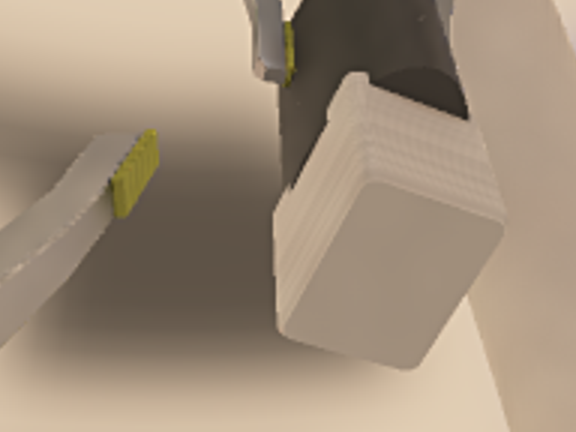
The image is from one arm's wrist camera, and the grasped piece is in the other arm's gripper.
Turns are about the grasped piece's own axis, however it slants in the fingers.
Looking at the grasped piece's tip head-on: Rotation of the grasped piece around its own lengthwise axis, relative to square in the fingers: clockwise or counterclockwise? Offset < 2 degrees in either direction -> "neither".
clockwise
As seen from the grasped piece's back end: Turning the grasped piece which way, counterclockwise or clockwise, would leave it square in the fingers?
clockwise
